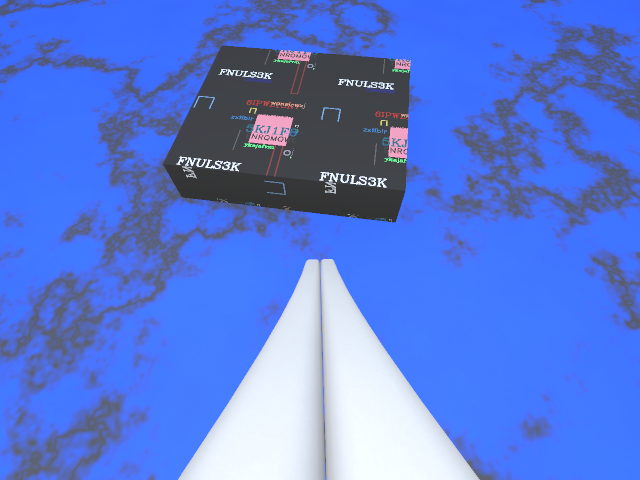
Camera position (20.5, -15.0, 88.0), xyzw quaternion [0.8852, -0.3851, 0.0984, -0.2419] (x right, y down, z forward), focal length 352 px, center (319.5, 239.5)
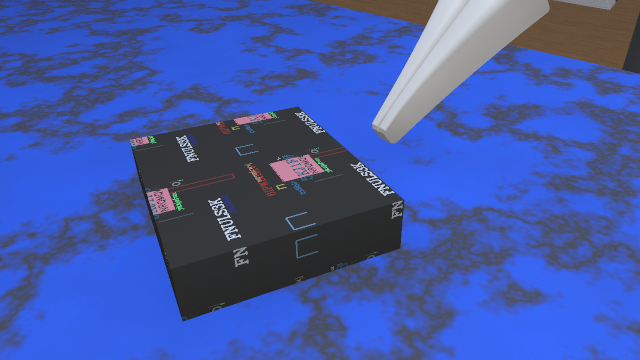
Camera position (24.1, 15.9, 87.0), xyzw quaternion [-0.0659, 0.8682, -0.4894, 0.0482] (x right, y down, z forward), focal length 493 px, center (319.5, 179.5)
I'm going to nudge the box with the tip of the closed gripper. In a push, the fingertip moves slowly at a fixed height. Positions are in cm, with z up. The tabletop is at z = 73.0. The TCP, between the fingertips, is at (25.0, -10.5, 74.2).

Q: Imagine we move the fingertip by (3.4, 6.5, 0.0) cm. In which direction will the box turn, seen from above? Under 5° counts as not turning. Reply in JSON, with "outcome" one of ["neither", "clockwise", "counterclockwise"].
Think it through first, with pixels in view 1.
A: The push goes from (320, 274) to (275, 155).
In view 1, it goes mostly up.
The center of mass is at (300, 125).
The push's line passes left of the center of mass.
Pushing up, left of the center of mass, turns it clockwise.
Answer: {"outcome": "clockwise"}

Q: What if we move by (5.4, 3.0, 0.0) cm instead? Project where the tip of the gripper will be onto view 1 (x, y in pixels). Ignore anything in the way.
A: (349, 169)
